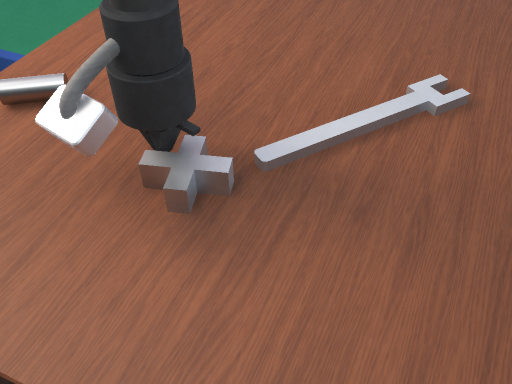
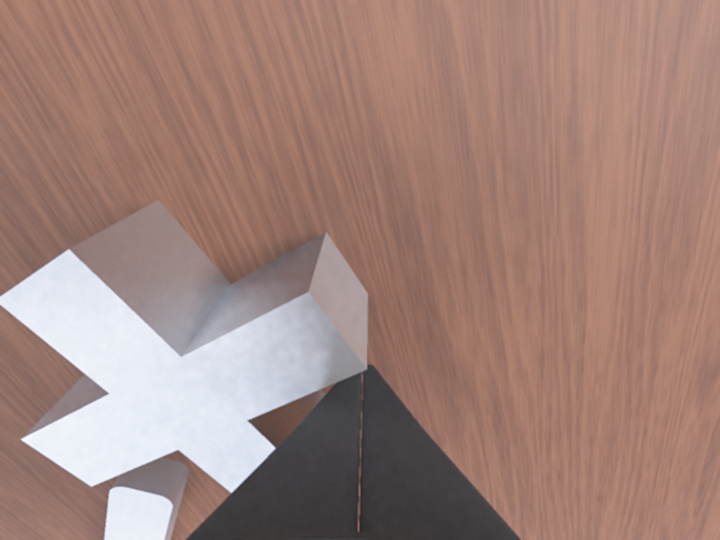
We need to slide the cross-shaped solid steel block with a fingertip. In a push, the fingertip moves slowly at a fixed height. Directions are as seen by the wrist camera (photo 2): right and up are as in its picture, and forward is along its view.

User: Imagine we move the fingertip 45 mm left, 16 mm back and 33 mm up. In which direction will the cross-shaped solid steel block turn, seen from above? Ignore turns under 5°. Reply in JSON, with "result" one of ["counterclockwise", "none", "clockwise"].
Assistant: {"result": "counterclockwise"}
